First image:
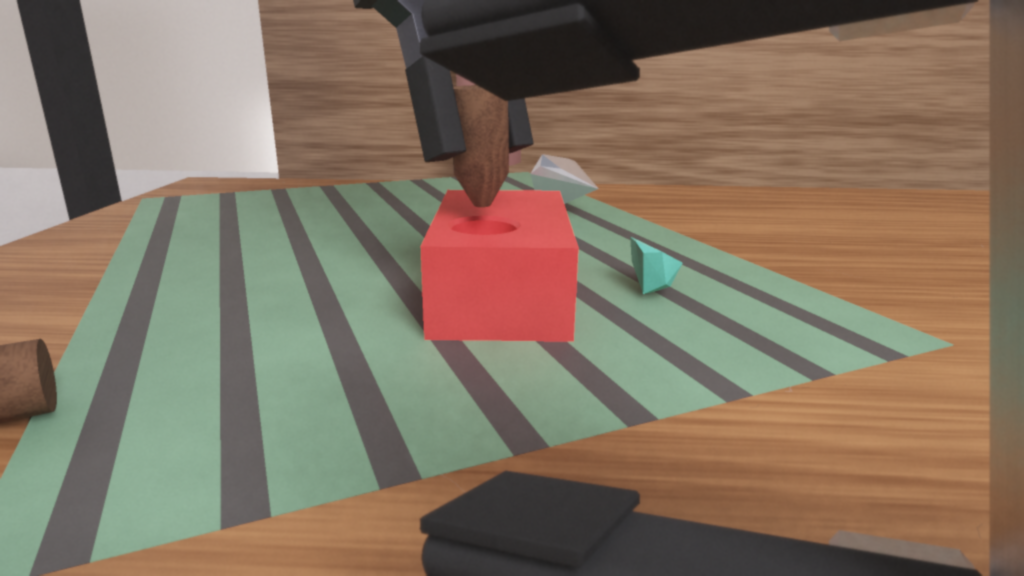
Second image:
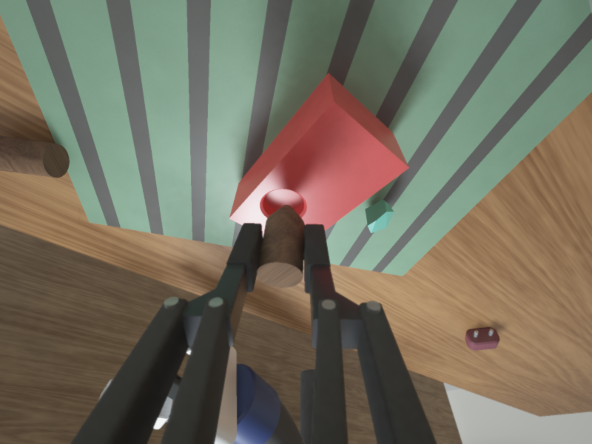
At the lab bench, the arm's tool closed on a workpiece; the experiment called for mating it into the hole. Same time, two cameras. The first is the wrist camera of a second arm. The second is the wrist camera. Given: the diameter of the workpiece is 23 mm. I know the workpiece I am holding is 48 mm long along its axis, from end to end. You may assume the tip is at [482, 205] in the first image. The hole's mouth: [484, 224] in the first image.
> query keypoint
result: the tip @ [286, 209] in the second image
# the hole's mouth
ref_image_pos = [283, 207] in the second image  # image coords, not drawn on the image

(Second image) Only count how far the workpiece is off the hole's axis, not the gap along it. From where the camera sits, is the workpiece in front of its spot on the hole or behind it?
in front

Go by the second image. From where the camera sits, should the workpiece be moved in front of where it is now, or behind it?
behind

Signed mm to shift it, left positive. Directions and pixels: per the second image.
2.4 mm

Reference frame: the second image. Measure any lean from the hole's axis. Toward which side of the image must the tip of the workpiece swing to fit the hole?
Left
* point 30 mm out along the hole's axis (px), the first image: [483, 152]
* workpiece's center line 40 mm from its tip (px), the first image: [479, 107]
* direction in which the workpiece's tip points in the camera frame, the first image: [0.02, 0.93, 0.37]
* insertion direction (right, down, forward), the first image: [-0.01, 0.94, 0.35]
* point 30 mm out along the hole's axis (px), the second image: [280, 243]
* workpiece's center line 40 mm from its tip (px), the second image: [281, 262]
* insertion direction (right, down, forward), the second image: [0.02, -0.73, 0.69]
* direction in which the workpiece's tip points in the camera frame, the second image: [0.05, -0.73, 0.69]
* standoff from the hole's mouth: 6.9 mm
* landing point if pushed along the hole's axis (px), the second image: [287, 201]
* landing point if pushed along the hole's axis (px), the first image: [482, 221]

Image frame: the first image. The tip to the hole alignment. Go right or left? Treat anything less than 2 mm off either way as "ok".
ok
